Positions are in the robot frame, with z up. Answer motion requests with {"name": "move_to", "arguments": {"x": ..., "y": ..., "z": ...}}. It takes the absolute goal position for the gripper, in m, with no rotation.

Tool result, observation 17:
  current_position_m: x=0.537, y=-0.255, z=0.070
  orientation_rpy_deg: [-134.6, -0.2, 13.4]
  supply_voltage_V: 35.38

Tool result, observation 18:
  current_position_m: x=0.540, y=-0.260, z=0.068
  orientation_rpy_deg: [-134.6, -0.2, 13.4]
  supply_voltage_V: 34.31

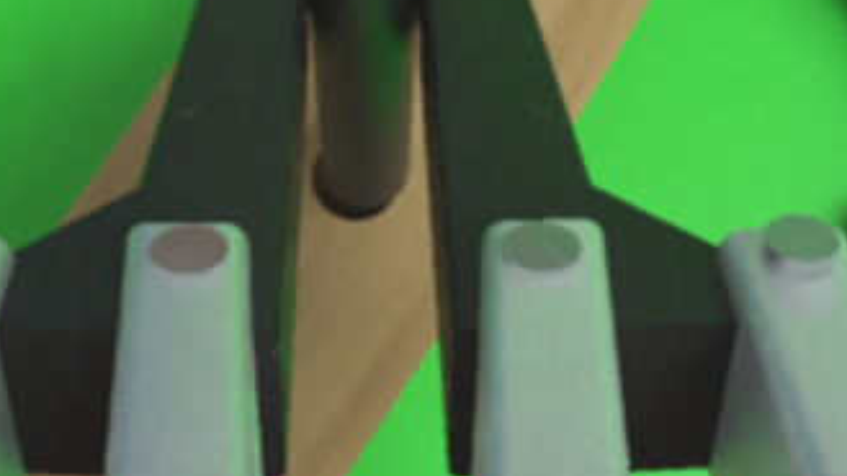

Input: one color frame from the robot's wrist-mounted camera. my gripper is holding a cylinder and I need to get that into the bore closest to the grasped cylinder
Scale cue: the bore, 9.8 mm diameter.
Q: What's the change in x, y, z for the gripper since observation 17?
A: x=0.003, y=-0.005, z=-0.002

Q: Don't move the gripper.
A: {"name": "move_to", "arguments": {"x": 0.540, "y": -0.260, "z": 0.068}}
